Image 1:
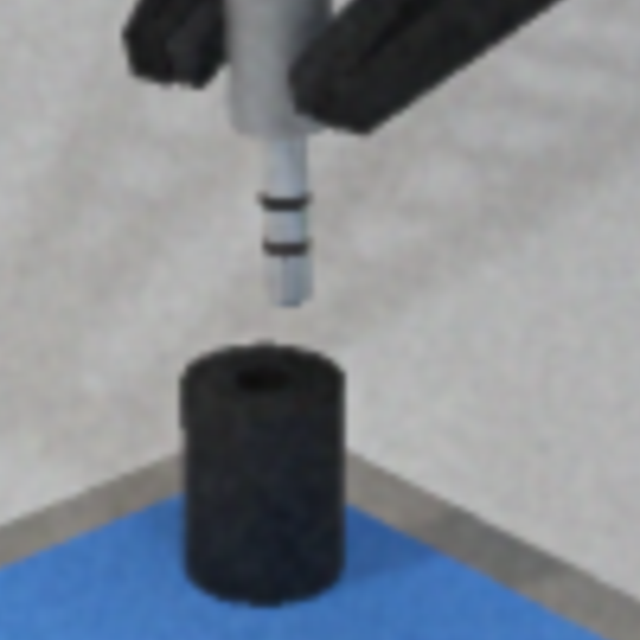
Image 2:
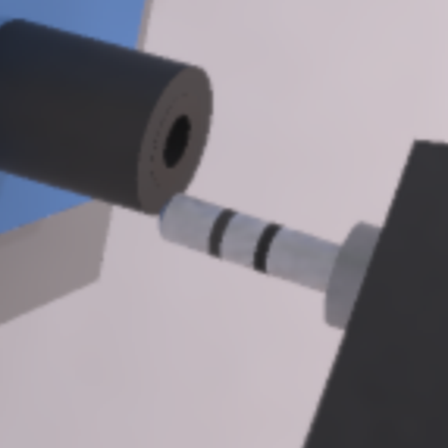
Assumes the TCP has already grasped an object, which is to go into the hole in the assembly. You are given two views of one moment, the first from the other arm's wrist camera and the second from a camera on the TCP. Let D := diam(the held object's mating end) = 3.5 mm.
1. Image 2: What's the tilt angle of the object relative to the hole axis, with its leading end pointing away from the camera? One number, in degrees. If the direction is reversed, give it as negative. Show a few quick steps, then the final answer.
Leading end at [166, 214]
10 mm back along its center line: [294, 256]
If it were straight, that would be at [294, 252]
The difference has a component of 1.1 px farther from the camera
At about 4.65 px/mm, that's 1.1 / 4.65 = 0.2 mm
Its tail end leans asin(0.2 / 10) = 1° that way, so its leading end points closer to the camera
Final answer: -1

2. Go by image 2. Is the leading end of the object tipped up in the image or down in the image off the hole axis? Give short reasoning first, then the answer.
Leading end at [166, 214]
10 mm back along its center line: [294, 256]
If it were straight, that would be at [294, 252]
The difference has a component of 4.0 px down in the image
At about 14.56 px/mm, that's 4.0 / 14.56 = 0.3 mm
Its tail end leans asin(0.3 / 10) = 2° that way, so its leading end points up in the image
Final answer: Up

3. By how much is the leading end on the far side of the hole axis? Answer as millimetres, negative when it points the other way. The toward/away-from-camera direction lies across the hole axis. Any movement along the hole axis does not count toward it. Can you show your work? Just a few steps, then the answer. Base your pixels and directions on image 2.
Image 2: leading end at [166, 214], hole at [176, 141]
Image 1: leading end at [288, 301], hole at [262, 380]
Let g be the gap along the axis, d the offset away from image 2's camera, and s the offset downward in image 2
s ≈ 5.3 mm
In image 2 it looks 0.9 mm out along the axis: 0.92 g + 0.4 d - 0.01 s = 0.9
In image 1 it looks 1.8 mm across the axis (right is positive): -0.9 d - 0.43 s = 1.8
Solving: g = 3.0 mm, d = -4.5 mm
Final answer: -4.5

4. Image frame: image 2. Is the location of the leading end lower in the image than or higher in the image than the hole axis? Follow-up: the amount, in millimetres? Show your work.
Leading end at [166, 214], hole at [176, 141]
Gap along the axis ≈ 2.9 mm
Pushed straight in, it lands at [129, 203]
Its miss has a component of 73.2 px down in the image
Scale that way ≈ 13.87 px/mm
Offset = 73.2 / 13.87 = 5.3 mm
Final answer: 5.3 mm lower

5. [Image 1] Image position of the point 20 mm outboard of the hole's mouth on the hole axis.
[262, 117]

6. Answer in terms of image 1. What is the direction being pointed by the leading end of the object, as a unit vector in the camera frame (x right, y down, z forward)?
[0.08, 0.91, 0.40]

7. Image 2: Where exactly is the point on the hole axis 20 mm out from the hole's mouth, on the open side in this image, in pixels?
[425, 211]

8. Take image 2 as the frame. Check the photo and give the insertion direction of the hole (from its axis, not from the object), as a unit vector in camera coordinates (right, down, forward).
[-0.94, -0.22, 0.26]

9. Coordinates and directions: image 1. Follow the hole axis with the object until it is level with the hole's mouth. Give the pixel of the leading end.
[288, 337]
